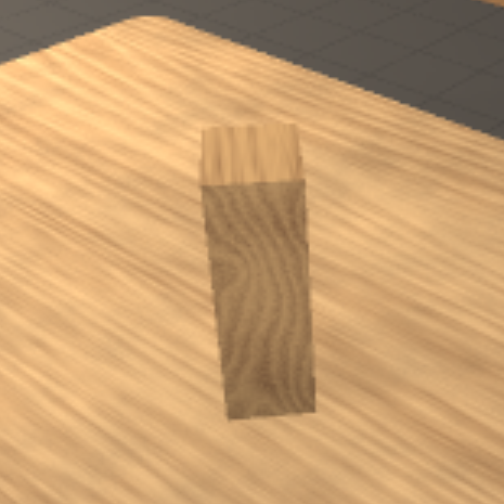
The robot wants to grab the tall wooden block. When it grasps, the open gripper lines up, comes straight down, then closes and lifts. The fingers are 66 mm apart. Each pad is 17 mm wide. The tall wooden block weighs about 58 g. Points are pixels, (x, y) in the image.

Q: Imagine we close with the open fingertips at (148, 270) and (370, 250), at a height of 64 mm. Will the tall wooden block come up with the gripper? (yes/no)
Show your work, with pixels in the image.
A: Way in: clear.
The fingers overlap it by 26 mm from their tips.
Width at the pads: 29 mm
Once gripped, the pads press on it head-on.
Weight: about 58 g
Center of mass: (261, 275), 16 mm horizontally from the middle of where it's gripped
The pads can hold that.
Answer: yes
